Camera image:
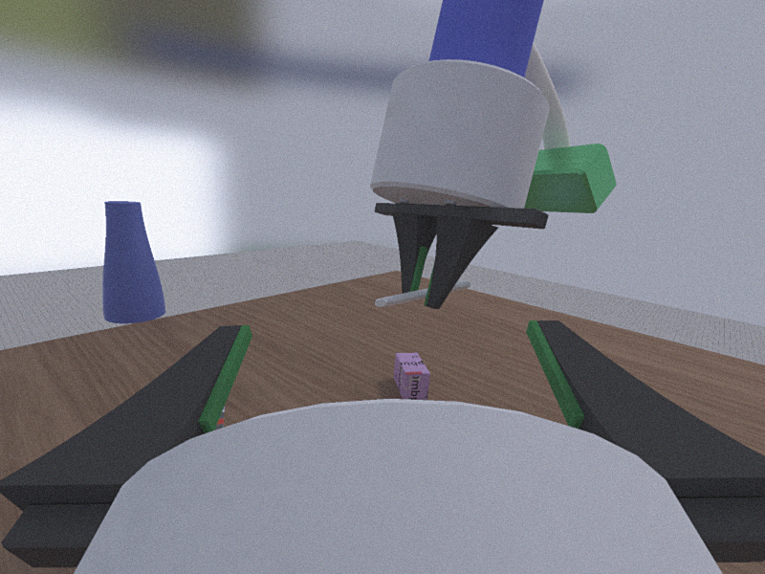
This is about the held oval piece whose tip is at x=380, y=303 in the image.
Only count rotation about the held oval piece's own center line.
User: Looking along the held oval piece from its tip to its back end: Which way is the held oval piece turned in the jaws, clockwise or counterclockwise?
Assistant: counterclockwise
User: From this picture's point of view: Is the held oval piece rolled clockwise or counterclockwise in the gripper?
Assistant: counterclockwise
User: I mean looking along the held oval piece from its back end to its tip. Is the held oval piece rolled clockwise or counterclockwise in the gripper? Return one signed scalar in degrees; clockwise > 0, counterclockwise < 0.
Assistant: 17
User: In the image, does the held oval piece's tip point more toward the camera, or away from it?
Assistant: toward
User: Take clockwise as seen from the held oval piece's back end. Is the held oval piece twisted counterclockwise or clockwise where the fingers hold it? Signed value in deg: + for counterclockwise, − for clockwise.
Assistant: -17
